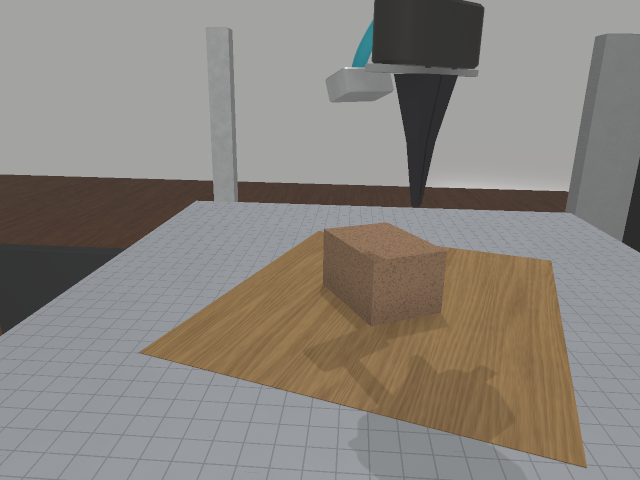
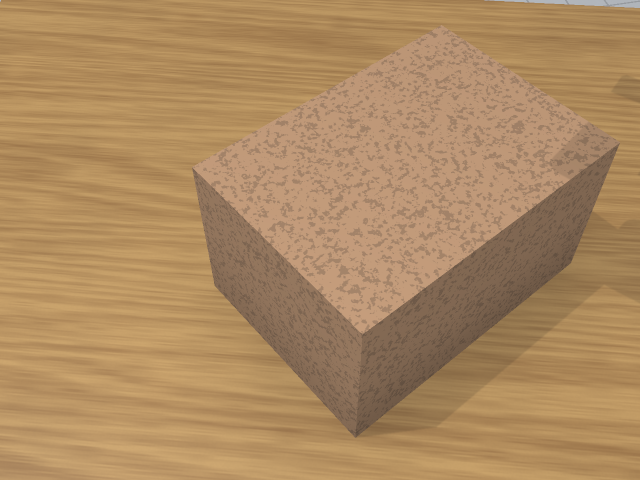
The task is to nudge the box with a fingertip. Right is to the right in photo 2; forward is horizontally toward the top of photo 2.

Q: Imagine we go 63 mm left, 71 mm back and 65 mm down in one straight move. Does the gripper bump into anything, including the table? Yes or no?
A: Yes
